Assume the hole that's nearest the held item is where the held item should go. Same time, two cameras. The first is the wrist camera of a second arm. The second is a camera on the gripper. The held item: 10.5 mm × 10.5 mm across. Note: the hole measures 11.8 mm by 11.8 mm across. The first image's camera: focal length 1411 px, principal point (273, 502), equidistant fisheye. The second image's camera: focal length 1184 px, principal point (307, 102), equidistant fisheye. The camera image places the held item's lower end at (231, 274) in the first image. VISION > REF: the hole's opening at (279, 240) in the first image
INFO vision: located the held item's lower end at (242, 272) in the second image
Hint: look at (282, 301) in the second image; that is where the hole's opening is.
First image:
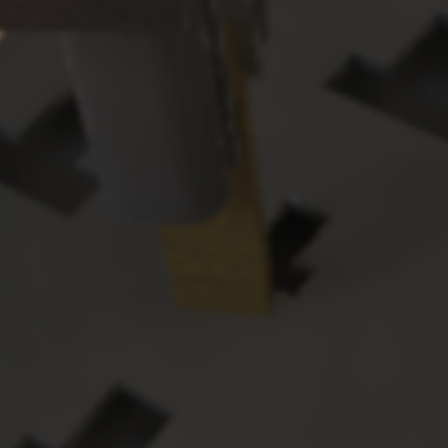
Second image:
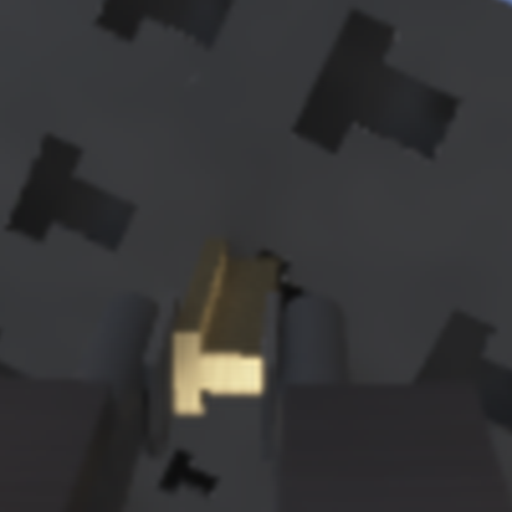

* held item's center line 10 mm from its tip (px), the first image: (222, 219)
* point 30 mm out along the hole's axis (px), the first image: (257, 49)
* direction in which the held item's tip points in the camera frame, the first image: [0.07, 0.45, 0.89]
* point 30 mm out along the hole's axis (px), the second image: (276, 387)
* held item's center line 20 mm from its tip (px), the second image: (230, 324)
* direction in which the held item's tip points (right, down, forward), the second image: [0.03, -0.20, 0.98]
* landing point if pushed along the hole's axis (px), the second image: (243, 272)
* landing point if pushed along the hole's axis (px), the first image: (231, 276)
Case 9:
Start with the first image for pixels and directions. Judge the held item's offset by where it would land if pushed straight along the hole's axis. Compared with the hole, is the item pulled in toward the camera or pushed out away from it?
Pulled in
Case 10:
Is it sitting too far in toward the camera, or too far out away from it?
Too far in toward the camera
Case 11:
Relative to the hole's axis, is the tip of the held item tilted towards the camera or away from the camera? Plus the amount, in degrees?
2° away
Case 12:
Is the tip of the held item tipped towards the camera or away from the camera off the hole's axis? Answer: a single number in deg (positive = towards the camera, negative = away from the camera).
-2
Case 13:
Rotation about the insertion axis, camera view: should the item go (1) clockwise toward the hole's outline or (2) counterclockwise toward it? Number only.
1
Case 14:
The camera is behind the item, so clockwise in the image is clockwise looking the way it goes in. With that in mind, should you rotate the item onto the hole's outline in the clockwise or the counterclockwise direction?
Rotate it in the clockwise direction.
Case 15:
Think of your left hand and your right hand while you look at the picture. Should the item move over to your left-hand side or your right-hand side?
It should move over to the right-hand side.
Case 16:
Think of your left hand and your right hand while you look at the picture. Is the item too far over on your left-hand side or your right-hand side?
It's too far over on the left-hand side.
